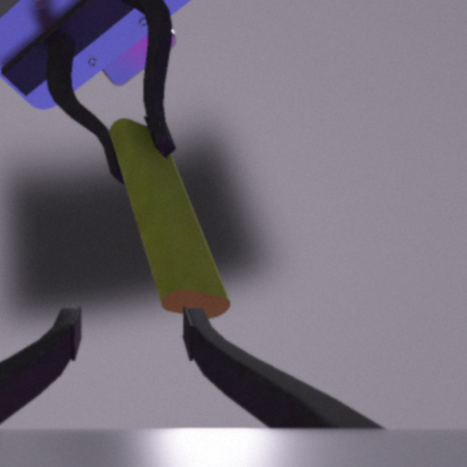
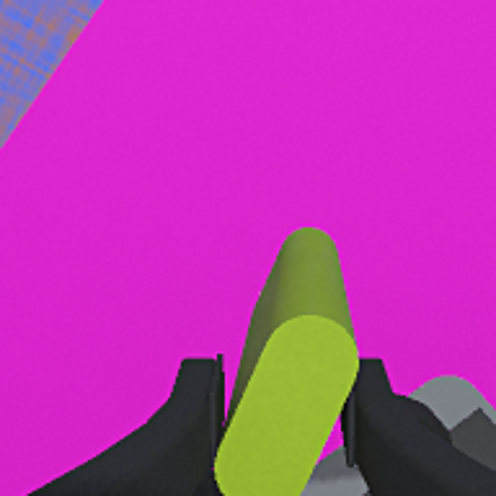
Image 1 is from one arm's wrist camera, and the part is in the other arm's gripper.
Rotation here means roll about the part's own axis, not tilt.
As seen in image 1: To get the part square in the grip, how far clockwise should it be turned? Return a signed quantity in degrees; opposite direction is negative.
24

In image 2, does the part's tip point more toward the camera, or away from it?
away

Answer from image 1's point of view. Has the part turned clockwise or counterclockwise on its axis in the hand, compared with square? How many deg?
counterclockwise, 24°
